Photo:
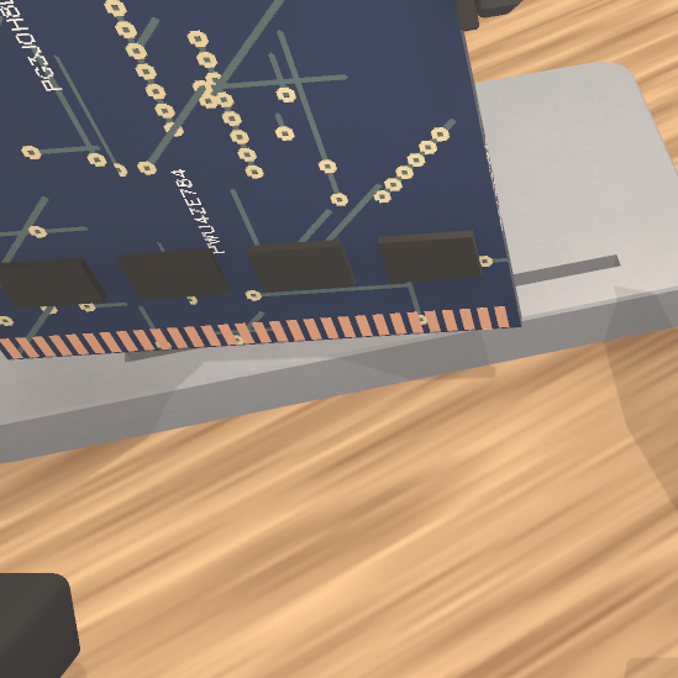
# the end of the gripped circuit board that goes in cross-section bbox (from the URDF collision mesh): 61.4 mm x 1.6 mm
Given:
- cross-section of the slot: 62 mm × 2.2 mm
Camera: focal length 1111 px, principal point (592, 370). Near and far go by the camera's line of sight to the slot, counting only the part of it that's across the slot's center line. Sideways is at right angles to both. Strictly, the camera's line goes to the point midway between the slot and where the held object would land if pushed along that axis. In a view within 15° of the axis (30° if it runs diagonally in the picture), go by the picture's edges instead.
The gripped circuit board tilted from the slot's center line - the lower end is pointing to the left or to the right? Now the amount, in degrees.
Right, 3 degrees
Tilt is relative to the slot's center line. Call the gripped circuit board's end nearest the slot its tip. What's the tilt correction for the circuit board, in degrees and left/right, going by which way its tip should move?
3° left
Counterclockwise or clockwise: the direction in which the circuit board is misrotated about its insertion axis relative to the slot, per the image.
clockwise
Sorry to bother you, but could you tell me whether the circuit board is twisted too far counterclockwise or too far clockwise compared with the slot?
Clockwise
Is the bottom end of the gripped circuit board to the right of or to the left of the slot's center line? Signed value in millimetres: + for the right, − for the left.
-14.3
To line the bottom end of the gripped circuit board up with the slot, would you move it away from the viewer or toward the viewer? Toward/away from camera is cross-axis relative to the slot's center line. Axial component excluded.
Away
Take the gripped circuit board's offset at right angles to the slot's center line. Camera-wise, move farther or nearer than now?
Farther
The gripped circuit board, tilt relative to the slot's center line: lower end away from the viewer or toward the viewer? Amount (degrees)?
0 degrees
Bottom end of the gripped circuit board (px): (263, 339)
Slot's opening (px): (378, 306)
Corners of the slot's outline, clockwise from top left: (129, 348), (612, 255), (617, 266), (128, 362)
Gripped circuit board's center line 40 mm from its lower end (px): (122, 54)
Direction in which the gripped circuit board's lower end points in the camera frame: [0.08, 0.62, 0.78]
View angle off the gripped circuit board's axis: 45 degrees
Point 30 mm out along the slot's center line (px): (327, 110)
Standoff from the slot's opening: 3.8 mm
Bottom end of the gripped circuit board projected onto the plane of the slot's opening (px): (271, 360)
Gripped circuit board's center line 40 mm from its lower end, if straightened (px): (148, 46)
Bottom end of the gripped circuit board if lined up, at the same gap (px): (373, 285)
